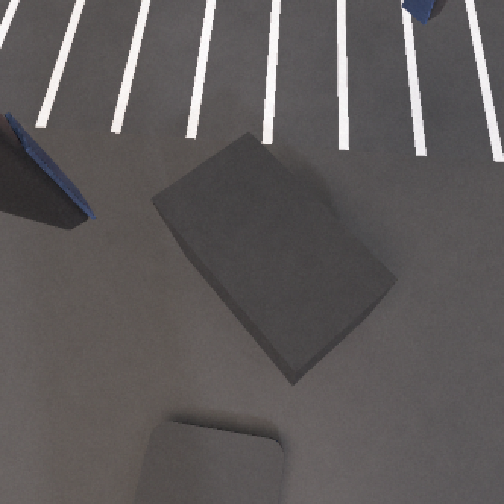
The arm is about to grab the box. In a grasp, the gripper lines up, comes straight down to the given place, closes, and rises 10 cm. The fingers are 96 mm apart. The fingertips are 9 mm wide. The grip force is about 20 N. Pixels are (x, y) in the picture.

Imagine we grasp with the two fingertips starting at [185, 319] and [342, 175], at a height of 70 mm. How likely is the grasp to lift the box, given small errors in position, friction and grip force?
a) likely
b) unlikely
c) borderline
c
